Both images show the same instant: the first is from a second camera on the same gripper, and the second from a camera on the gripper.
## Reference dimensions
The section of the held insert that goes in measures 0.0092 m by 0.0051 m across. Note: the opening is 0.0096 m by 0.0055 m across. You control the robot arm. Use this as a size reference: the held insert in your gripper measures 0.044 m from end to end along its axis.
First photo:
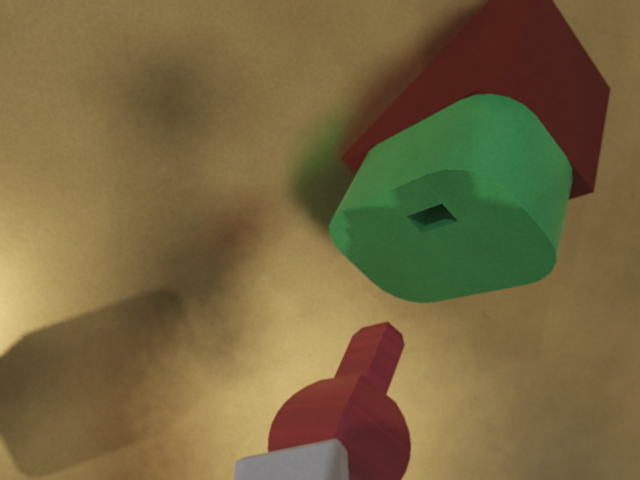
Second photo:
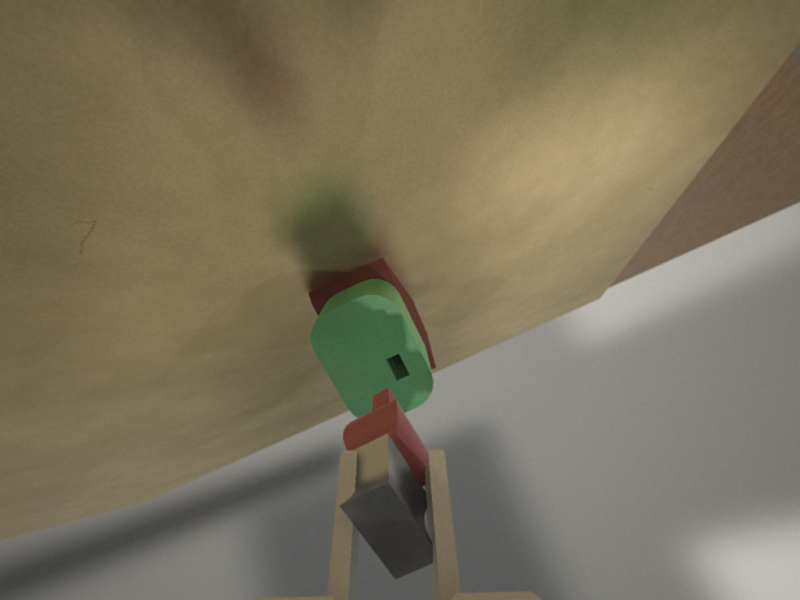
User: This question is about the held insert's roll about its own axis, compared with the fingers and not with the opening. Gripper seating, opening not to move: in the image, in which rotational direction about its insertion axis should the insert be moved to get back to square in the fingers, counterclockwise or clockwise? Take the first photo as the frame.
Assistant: Clockwise

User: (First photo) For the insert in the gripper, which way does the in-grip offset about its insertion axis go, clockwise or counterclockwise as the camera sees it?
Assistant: counterclockwise

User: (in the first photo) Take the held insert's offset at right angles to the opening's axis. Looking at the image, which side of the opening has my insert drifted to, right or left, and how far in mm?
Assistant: Left, 0.9 mm

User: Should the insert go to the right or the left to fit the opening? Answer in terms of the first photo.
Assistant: It should go to the right.

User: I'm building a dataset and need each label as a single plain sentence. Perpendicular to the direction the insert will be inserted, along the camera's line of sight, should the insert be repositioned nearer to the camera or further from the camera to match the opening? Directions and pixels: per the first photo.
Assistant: It should be repositioned nearer to the camera.

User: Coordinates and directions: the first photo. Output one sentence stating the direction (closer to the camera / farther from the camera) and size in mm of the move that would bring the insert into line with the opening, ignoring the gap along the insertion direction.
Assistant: Move it 4.2 mm closer to the camera.

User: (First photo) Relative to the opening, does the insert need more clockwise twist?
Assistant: Yes.
